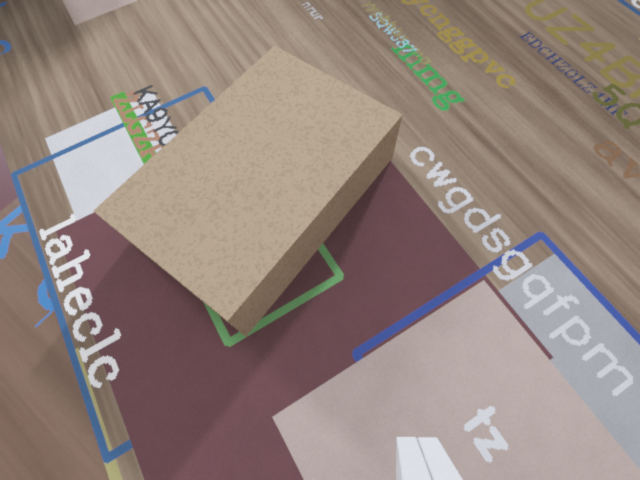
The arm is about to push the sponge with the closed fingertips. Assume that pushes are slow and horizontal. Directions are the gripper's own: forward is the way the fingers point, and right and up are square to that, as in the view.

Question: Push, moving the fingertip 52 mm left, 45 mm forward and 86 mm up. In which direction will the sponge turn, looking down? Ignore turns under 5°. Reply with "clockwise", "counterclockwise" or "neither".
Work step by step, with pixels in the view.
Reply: The push goes from (416, 457) to (259, 167).
In the view, it goes mostly up.
The center of mass is at (261, 181).
The push's line passes through the center of mass.
Pushing up, through the center of mass, slides it with almost no turn.
Answer: neither
